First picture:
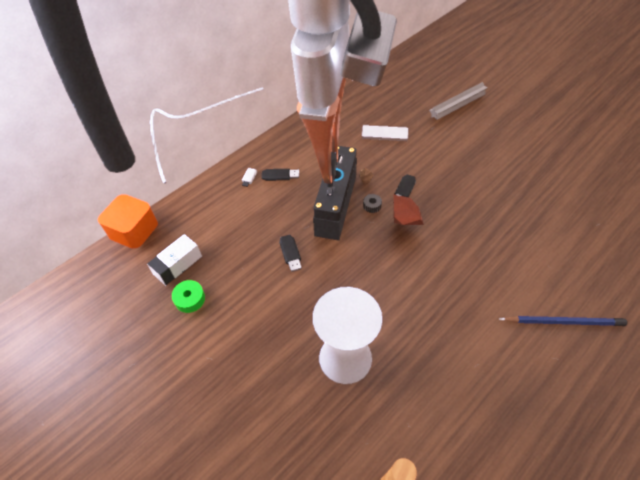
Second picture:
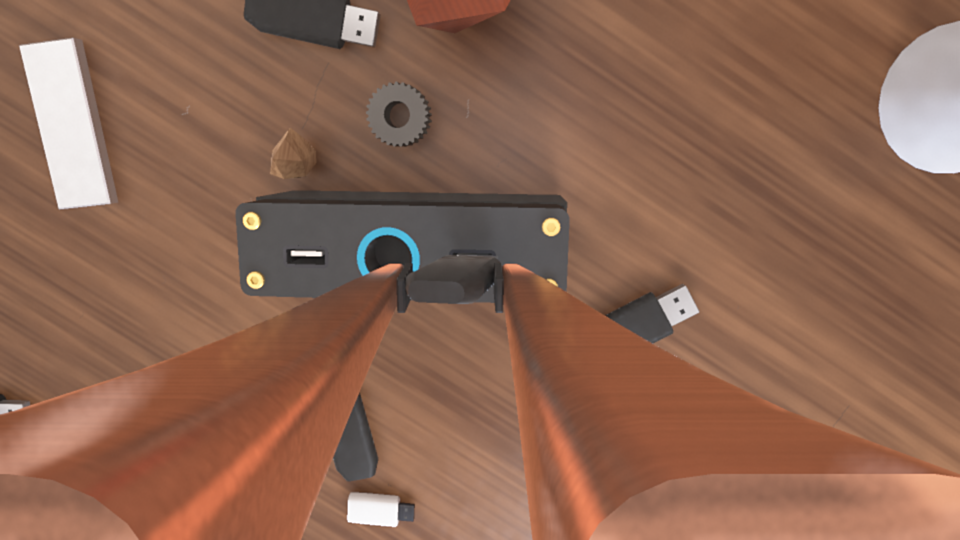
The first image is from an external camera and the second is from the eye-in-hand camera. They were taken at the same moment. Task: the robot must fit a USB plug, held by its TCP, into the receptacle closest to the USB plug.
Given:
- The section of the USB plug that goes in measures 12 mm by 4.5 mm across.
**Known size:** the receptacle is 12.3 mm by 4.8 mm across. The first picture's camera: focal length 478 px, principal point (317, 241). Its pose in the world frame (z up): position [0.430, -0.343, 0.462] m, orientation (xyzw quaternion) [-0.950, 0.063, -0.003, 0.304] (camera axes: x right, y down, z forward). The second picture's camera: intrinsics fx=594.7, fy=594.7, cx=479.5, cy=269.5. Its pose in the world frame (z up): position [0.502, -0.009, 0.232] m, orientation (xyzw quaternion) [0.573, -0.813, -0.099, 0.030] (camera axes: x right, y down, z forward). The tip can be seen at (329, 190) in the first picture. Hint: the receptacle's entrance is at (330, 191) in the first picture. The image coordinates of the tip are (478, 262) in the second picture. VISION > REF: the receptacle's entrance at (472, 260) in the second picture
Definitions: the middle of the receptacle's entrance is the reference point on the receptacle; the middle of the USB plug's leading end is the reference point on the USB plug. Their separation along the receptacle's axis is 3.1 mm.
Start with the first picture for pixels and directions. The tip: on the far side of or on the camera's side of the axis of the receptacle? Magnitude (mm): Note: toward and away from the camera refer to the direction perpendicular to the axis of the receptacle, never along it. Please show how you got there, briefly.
Tip at (329, 190), receptacle at (330, 191)
Gap along the axis ≈ 3.1 mm
Pushed straight in, it lands at (330, 192)
Its miss has a component of 1.3 px towards the camera
Scale that way ≈ 0.66 px/mm
Offset = 1.3 / 0.66 = 2.0 mm
Final answer: camera's side, 2.0 mm
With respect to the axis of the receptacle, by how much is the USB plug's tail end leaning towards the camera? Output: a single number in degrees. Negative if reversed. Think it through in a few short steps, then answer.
If it were straight, the USB plug would be seen about 41° from end-on
It's seen about 48° from end-on
Its tail end leans 48 - 41 = 7° away from the camera, so its tip points towards the camera
Final answer: -7
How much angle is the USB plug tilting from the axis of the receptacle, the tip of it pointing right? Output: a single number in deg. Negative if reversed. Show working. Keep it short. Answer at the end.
Tip at (329, 190)
30 mm back along its center line: (331, 169)
If it were straight, that would be at (329, 172)
The difference has a component of 2.0 px right
At about 0.93 px/mm, that's 2.0 / 0.93 = 2.2 mm
Its tail end leans asin(2.2 / 30) = 4° that way, so its tip points left
Final answer: -4
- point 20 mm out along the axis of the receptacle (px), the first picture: (330, 179)
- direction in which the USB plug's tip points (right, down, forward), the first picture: [-0.04, 0.67, 0.74]
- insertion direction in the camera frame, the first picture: [0.03, 0.58, 0.81]
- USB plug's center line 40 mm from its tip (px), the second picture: (445, 285)
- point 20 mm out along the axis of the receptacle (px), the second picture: (466, 273)
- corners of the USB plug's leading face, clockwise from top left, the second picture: (458, 254), (497, 255), (497, 270), (458, 269)
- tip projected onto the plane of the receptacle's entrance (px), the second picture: (478, 260)
